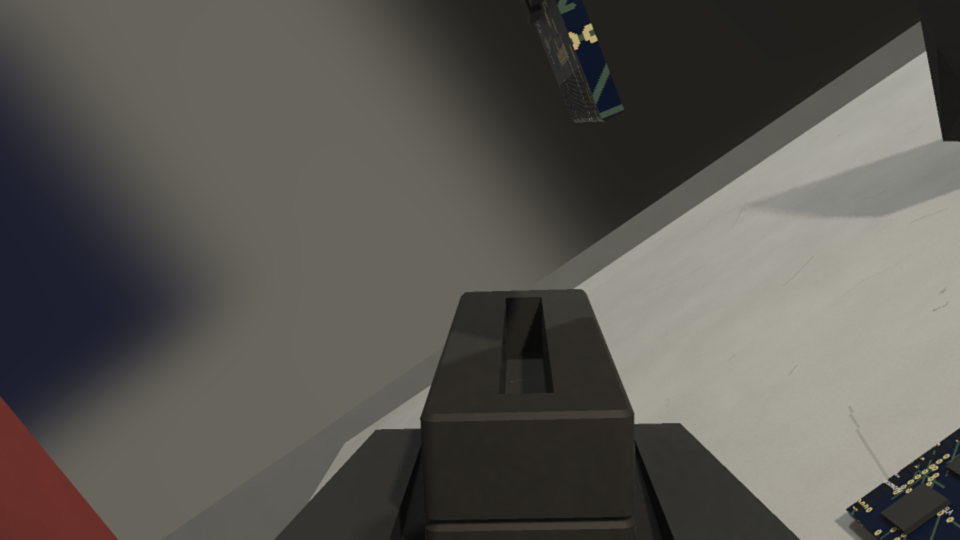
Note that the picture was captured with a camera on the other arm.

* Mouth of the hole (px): [524, 334]
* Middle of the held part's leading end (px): [593, 119]
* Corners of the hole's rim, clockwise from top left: [505, 297], [541, 296], [554, 392], [498, 394]
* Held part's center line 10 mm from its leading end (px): [550, 6]
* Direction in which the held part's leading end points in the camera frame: [0.38, 0.92, 0.12]
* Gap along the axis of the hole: 18.5 mm
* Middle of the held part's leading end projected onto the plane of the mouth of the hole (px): [597, 334]

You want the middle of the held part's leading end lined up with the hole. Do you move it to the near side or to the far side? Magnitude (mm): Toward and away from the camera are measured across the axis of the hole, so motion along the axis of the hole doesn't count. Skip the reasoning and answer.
0.3 mm to the far side

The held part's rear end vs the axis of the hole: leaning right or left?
Left

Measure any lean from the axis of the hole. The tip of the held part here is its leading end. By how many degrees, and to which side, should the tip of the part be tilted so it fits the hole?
20.3° to the left

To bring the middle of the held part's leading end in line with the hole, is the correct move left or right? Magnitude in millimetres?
6.4 mm left

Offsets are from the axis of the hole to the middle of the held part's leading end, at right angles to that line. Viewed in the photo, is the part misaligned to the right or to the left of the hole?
Right
